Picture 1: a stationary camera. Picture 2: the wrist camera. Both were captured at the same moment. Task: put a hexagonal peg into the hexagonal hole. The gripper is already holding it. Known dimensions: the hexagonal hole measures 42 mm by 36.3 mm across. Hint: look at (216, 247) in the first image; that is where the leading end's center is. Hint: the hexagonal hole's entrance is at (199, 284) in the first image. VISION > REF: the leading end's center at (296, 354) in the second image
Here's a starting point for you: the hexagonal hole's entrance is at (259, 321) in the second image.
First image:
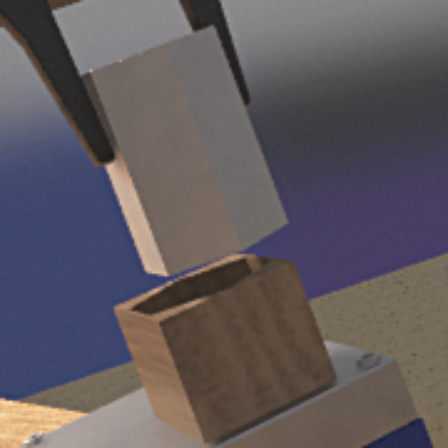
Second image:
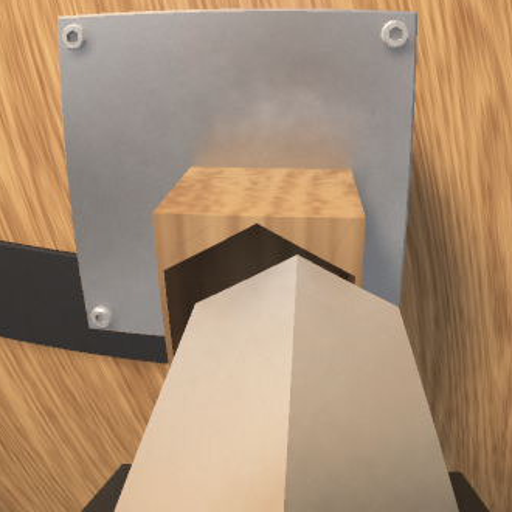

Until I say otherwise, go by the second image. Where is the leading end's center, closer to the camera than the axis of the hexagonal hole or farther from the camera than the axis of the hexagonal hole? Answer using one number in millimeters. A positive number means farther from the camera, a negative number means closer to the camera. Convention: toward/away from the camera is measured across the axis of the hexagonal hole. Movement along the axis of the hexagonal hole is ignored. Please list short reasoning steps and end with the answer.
The second image: leading end at (296, 354), hexagonal hole at (259, 321)
The first image: leading end at (216, 247), hexagonal hole at (199, 284)
Let g be the gap along the axis, d the offset away from the second image's camera, and s the offset to the right in the second image
s ≈ 7.6 mm
In the second image it looks 5.0 mm out along the axis: 0.54 g + 0.84 d - 0.06 s = 5.0
In the first image it looks 7.6 mm out along the axis: 0.98 g - 0.17 d + 0.03 s = 7.6
Solving: g = 7.8 mm, d = 1.5 mm
So: 1.5

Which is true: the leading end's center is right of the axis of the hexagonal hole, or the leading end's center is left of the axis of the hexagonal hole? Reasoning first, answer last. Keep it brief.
Leading end at (296, 354), hexagonal hole at (259, 321)
Gap along the axis ≈ 7.7 mm
Pushed straight in, it lands at (297, 332)
Its miss has a component of 39.0 px right
Scale that way ≈ 5.12 px/mm
Offset = 39.0 / 5.12 = 7.6 mm
So: right

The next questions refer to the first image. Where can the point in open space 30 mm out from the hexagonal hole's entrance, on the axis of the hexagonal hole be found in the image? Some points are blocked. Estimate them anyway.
(160, 180)

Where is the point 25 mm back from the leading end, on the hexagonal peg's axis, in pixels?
(183, 160)

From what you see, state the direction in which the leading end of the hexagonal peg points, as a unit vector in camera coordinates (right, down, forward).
[0.35, 0.93, 0.05]

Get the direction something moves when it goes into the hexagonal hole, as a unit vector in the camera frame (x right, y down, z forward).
[0.35, 0.93, 0.05]

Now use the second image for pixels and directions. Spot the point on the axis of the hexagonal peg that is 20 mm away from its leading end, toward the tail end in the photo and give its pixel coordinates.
(293, 429)

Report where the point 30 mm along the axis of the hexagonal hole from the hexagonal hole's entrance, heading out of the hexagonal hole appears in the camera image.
(241, 427)

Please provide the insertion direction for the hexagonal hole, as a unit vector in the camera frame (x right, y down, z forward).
[0.03, -0.21, 0.98]

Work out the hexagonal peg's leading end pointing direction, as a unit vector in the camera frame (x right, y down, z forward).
[0.03, -0.21, 0.98]

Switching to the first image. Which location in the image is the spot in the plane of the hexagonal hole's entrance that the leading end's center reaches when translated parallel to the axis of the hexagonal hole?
(226, 274)

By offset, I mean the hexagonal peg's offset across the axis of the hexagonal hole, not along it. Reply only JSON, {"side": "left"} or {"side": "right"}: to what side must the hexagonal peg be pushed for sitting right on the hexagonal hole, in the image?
{"side": "left"}

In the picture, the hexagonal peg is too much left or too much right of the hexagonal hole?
Too much right
